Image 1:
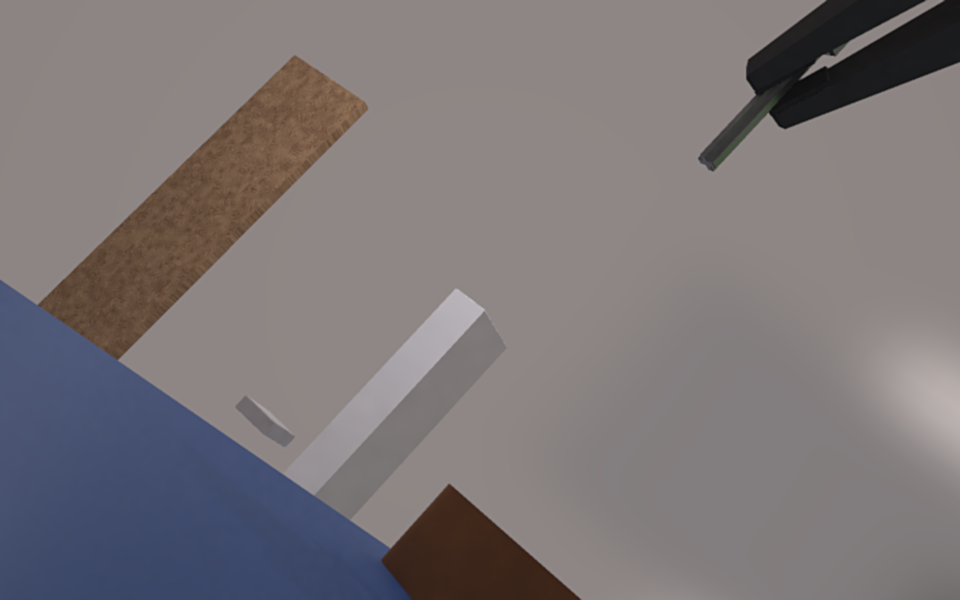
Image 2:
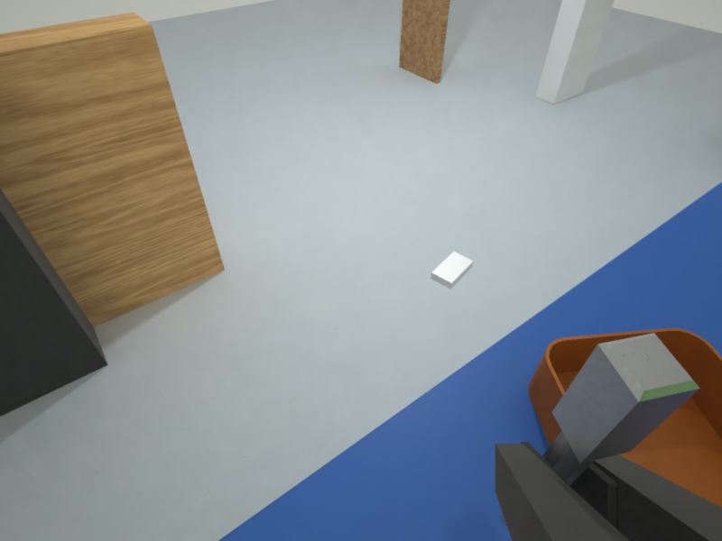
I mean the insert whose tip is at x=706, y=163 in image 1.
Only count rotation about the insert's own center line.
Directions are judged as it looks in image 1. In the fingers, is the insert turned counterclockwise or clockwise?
clockwise
